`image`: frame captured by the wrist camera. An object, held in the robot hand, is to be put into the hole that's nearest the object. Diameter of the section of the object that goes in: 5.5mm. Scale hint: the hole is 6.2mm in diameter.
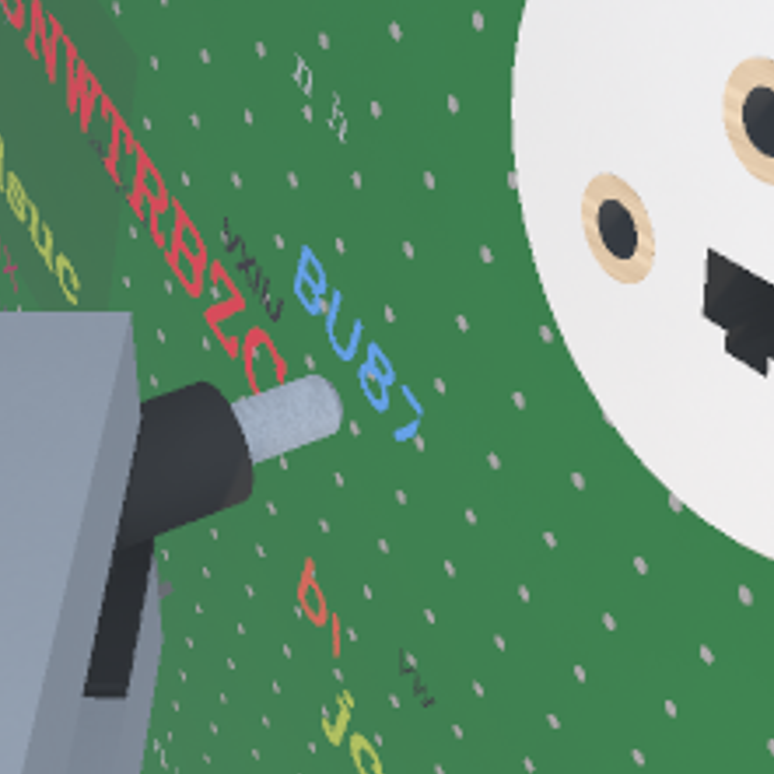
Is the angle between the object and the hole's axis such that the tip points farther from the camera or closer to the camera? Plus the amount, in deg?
0°
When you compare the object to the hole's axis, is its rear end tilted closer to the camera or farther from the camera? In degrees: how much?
0°
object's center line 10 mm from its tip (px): x=231, y=437
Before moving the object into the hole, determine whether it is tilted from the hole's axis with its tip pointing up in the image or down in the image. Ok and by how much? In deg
0°
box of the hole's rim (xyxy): [597, 198, 637, 259]
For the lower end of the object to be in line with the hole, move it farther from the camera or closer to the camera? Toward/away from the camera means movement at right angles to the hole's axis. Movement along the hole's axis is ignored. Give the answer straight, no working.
farther
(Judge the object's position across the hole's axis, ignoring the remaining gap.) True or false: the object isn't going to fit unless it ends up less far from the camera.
False
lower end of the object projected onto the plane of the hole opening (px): x=649, y=282
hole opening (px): x=617, y=229
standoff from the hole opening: 36.0 mm
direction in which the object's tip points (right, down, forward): [0.84, -0.32, 0.44]
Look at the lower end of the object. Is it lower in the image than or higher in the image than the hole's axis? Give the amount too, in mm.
5.8 mm lower
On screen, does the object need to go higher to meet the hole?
Yes
